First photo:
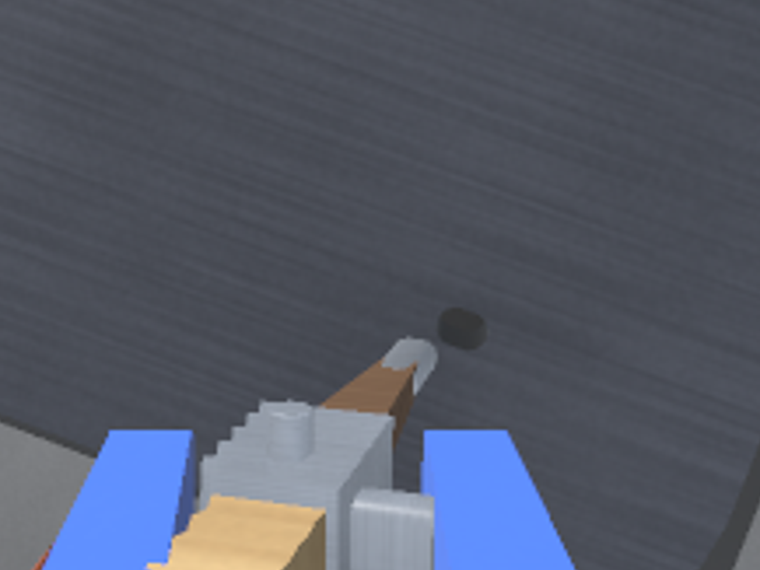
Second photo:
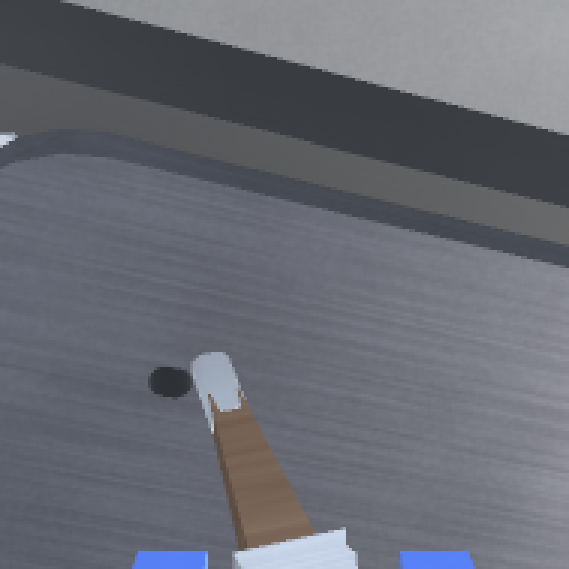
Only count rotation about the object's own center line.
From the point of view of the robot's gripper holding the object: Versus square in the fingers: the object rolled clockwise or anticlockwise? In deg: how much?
clockwise, 1°

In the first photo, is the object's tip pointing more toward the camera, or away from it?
away
